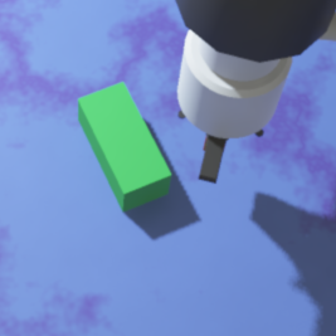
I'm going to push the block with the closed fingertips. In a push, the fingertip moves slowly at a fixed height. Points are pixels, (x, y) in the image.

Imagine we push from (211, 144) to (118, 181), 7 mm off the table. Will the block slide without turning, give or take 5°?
No.
